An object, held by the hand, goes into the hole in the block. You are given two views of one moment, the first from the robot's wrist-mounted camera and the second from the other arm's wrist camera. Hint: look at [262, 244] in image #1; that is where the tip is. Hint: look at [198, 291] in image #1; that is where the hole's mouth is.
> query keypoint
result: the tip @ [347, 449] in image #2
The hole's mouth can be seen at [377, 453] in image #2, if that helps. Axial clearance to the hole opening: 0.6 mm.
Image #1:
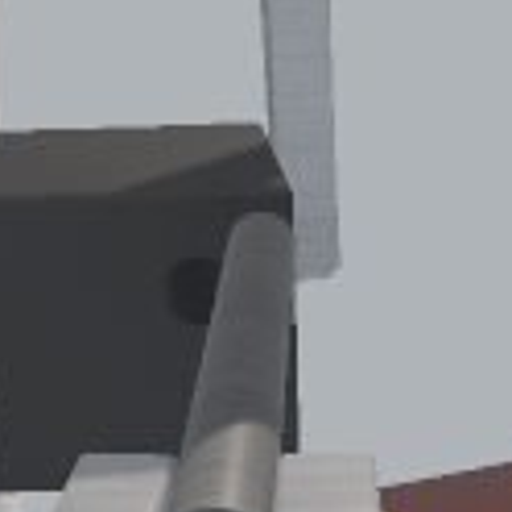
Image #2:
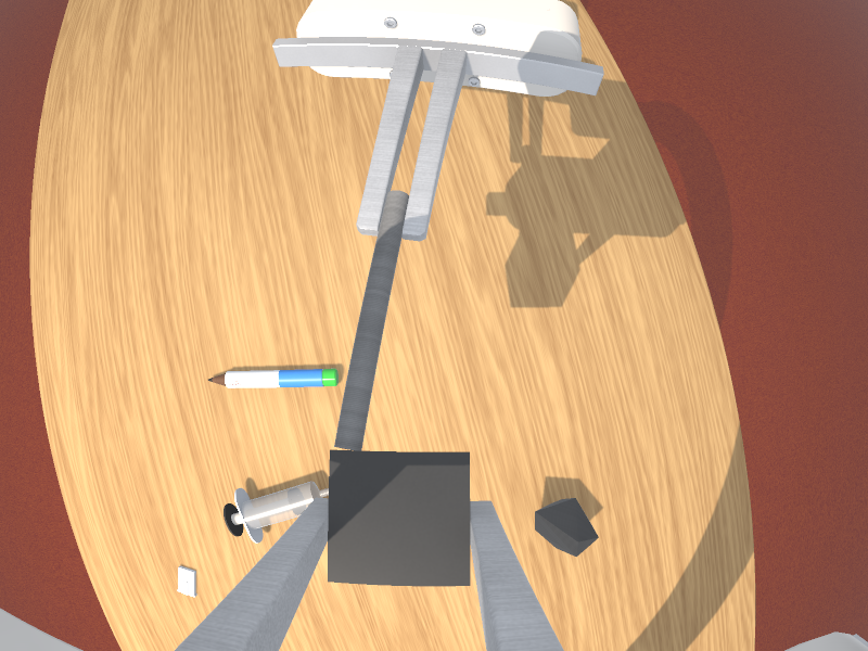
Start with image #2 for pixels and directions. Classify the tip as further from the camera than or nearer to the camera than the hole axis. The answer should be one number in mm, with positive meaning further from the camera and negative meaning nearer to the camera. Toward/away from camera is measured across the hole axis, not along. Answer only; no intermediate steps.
-4
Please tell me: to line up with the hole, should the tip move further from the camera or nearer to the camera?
further
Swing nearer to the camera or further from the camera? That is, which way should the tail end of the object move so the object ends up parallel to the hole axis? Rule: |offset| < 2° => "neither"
further
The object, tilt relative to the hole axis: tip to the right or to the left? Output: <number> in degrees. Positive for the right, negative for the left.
-8.1
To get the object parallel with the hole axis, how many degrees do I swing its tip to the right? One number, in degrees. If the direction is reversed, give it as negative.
8.1
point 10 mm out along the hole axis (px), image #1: [205, 322]
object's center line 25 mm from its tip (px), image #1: [251, 316]
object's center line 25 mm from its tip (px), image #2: [364, 356]
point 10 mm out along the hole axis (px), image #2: [377, 417]
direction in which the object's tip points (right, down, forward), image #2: [-0.15, 0.94, -0.31]
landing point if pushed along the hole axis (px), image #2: [347, 451]
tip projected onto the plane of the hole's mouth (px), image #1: [261, 242]
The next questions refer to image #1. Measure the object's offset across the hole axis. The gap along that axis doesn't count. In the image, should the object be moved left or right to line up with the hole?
Left
